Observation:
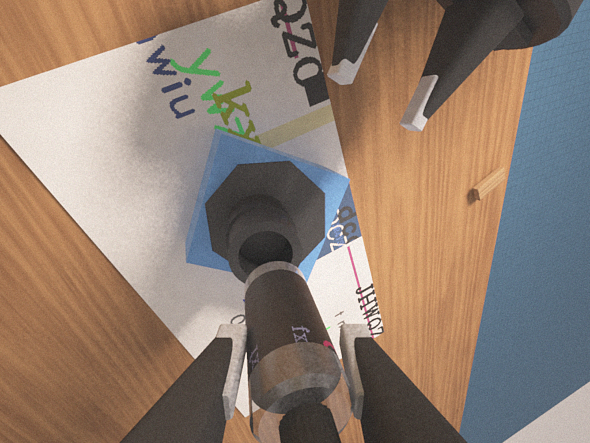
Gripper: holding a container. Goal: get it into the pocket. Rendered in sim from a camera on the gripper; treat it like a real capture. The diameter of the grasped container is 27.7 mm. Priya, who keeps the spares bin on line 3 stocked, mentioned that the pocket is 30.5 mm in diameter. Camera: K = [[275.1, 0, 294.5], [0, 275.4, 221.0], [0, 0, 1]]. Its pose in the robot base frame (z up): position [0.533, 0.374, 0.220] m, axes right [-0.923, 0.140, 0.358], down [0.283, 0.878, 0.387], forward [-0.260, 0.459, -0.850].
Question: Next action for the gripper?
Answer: Move the container 1.1 mm left. Then push it straight in.

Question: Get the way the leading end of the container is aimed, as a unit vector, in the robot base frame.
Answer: [-0.16, 0.09, -0.98]

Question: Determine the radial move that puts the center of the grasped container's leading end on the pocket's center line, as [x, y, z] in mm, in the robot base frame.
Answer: [1.1, 0.5, -0.1]

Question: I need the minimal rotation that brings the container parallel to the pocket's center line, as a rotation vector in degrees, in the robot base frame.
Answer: [0, 0, 0]

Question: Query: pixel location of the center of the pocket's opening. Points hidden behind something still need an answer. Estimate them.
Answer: (266, 256)

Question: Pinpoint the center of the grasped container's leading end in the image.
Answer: (275, 286)

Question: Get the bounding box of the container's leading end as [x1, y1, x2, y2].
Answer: [248, 263, 300, 308]

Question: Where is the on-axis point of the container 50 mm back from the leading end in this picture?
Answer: (297, 383)

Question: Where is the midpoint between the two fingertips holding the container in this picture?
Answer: (293, 334)

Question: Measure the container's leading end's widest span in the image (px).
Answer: 53 px

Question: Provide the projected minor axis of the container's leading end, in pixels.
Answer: 44 px

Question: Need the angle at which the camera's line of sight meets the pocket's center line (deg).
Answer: 28.0°

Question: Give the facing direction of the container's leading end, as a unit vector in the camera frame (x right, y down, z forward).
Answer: [-0.19, -0.34, 0.92]

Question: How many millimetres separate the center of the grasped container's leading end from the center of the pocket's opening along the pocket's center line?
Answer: 31.1 mm

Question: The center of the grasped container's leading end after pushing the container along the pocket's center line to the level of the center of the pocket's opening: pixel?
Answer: (267, 254)

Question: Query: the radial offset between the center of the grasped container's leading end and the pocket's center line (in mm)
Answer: 1.2 mm
